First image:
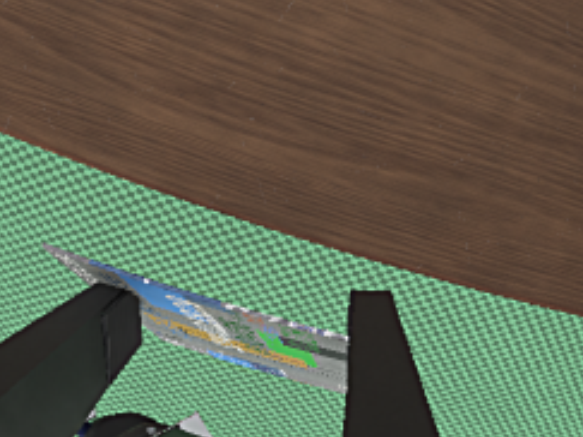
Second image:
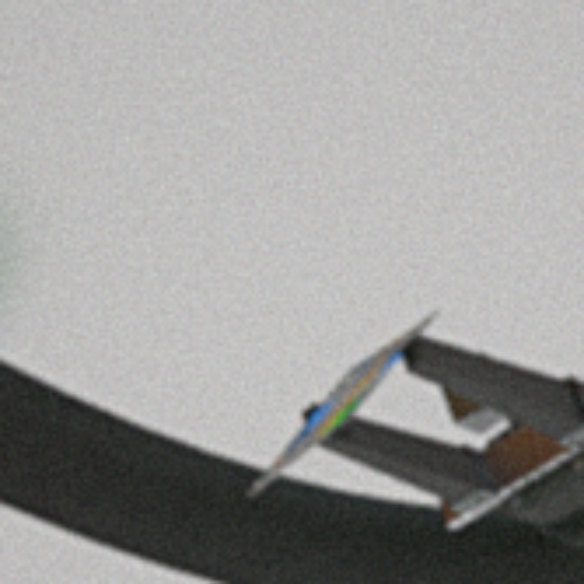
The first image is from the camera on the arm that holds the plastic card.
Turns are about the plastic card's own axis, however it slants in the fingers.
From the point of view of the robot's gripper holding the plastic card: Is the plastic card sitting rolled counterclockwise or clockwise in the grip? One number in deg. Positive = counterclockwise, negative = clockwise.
-14
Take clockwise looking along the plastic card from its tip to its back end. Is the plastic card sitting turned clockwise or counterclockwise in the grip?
counterclockwise
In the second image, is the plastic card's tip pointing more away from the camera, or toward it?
toward
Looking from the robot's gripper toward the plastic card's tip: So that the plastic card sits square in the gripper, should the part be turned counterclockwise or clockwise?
counterclockwise
